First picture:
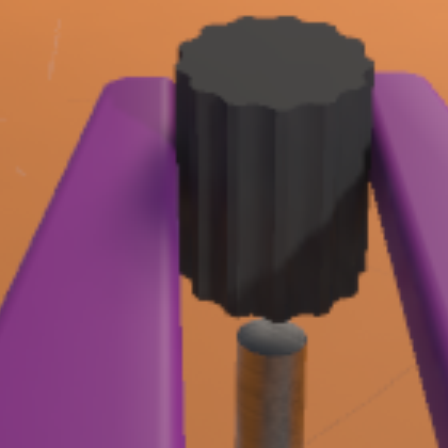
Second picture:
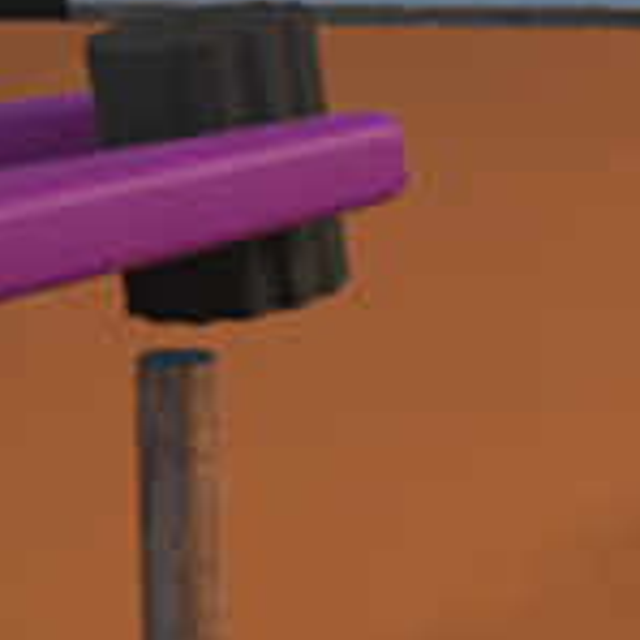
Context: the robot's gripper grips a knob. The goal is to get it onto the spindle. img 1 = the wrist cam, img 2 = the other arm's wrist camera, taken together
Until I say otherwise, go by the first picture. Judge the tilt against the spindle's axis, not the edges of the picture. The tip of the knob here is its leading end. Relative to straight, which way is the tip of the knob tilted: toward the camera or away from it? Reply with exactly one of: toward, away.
away
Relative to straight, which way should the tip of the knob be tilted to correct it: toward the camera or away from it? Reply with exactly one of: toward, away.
toward
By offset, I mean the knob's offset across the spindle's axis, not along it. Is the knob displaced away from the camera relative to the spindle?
Yes
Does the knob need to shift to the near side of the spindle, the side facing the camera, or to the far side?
near
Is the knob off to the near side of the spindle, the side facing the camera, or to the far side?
far
